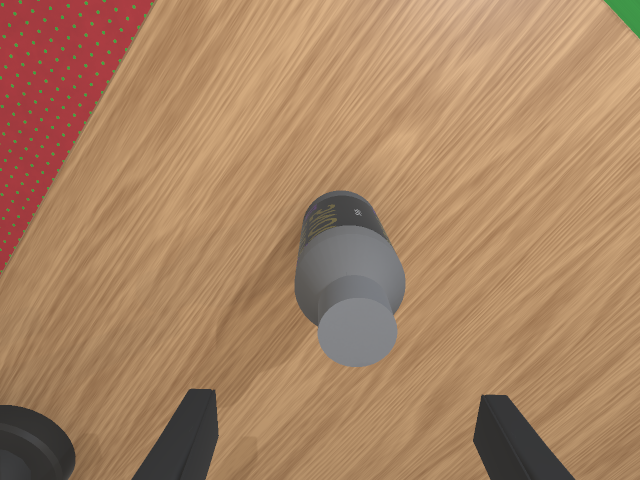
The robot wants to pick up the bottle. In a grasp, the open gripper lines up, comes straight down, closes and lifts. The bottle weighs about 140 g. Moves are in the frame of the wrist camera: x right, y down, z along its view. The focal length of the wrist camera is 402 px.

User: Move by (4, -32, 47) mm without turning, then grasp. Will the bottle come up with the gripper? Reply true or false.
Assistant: true
